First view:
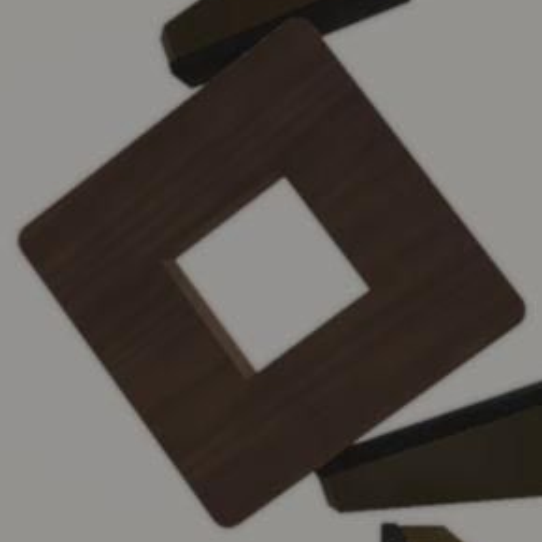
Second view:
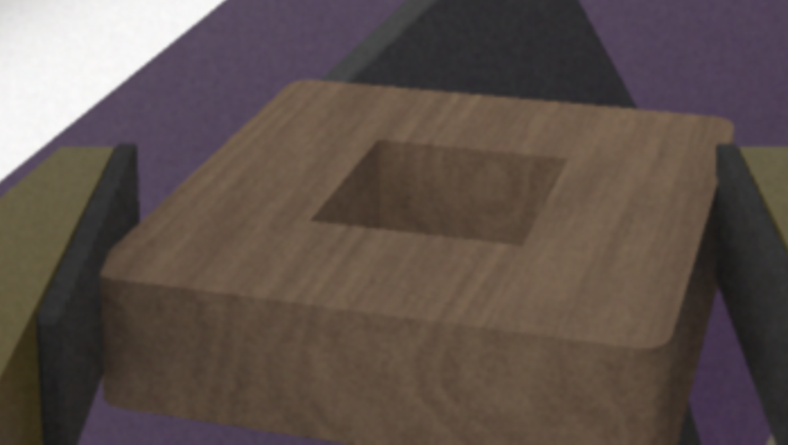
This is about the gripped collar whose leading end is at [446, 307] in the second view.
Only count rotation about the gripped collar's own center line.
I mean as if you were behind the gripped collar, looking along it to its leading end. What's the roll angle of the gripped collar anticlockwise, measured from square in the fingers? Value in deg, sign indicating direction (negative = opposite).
-17
